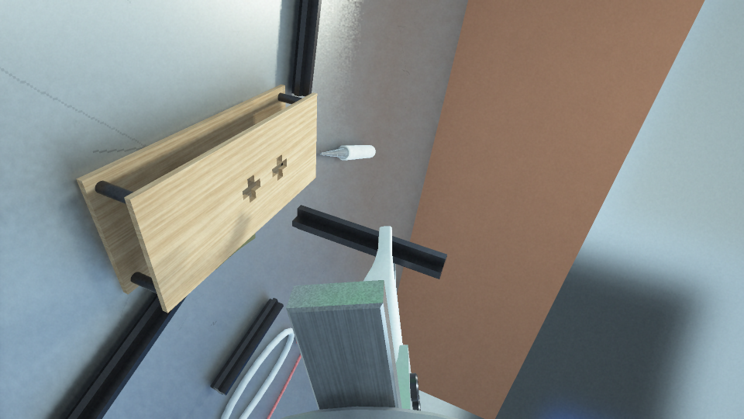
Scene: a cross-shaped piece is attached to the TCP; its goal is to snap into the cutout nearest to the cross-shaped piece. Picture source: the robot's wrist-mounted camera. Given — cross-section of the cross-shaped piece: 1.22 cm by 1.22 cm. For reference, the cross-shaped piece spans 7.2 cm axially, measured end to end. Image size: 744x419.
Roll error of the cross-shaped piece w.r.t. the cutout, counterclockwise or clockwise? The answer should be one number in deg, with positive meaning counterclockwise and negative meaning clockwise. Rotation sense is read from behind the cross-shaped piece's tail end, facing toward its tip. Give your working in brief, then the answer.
Across its tip, its midline runs from (299, 206) to (299, 226)
Matched to the cutout, that would run from (298, 206) to (299, 226)
So it's rolled about 1° clockwise
Final answer: -1

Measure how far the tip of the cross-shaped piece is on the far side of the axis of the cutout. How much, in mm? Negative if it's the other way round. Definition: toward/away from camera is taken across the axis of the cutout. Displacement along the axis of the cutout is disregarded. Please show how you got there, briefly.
Tip at (299, 216), cutout at (251, 188)
Gap along the axis ≈ 27.2 mm
Pushed straight in, it lands at (251, 200)
Its miss has a component of 4.1 px farther from the camera
Scale that way ≈ 1.11 px/mm
Offset = 4.1 / 1.11 = 3.7 mm
Final answer: 3.7

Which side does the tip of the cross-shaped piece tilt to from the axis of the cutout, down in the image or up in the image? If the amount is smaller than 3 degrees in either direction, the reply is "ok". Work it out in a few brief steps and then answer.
Tip at (299, 216)
50 mm back along its center line: (395, 250)
If it were straight, that would be at (395, 250)
The difference has a component of 0.0 px down in the image
At about 2.22 px/mm, that's 0.0 / 2.22 = 0.0 mm
Its tail end leans asin(0.0 / 50) = 0° that way
Final answer: ok

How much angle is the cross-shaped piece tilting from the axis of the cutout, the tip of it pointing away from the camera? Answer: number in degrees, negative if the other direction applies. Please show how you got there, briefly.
If it were straight, the cross-shaped piece would be seen about 66° from end-on
It's seen about 66° from end-on
Its tail end leans 66 - 66 = 0°
Final answer: 0

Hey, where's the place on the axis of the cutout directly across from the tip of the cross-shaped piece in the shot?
(299, 205)
